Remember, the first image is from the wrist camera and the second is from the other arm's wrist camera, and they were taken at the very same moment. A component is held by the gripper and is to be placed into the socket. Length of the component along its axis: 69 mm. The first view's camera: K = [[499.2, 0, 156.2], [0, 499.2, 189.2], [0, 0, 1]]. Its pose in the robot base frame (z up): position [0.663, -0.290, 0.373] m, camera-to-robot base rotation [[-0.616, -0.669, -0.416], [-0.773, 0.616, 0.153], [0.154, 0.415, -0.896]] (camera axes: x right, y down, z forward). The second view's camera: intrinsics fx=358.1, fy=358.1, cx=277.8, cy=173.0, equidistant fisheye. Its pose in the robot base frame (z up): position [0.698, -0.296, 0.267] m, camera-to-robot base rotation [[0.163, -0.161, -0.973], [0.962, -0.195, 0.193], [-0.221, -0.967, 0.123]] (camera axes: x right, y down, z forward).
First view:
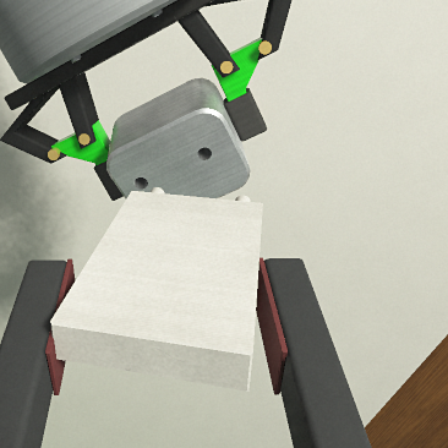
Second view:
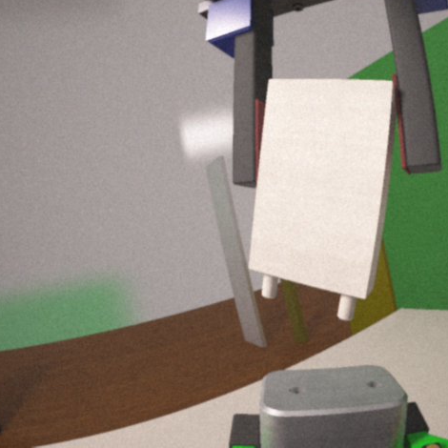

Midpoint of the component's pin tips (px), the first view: (199, 197)
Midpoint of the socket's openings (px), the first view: (172, 168)
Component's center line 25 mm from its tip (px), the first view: (186, 238)
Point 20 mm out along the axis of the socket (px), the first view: (173, 198)
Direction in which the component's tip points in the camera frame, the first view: [0.22, -0.42, 0.88]
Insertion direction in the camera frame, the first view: [0.01, -0.53, 0.85]
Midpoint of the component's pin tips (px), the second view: (305, 307)
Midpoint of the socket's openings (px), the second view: (336, 388)
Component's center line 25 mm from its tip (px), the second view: (316, 229)
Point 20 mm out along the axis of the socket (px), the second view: (336, 333)
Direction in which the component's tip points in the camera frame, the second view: [-0.11, 0.99, 0.04]
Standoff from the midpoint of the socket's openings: 30.0 mm
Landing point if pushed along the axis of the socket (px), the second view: (305, 393)
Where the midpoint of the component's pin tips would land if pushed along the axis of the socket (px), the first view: (194, 151)

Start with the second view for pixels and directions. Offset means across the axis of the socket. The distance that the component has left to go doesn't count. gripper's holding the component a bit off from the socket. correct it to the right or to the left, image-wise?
to the right

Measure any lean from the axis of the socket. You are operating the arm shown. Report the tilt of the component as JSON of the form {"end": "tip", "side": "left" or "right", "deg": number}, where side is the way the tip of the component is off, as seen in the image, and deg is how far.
{"end": "tip", "side": "left", "deg": 9}

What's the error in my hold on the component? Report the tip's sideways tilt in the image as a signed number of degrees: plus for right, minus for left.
-9°

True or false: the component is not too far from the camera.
True

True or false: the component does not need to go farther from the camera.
False

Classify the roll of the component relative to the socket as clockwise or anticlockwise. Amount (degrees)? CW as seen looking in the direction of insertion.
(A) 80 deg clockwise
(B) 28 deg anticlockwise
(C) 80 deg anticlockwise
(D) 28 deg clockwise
D

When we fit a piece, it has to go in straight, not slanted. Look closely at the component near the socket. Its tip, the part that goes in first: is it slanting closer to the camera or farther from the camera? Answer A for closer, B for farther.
B

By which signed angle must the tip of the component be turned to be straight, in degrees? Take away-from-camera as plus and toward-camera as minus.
-11°

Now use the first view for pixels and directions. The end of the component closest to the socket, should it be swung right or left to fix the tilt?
It should be swung left.

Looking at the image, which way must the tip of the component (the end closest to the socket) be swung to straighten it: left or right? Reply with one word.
left
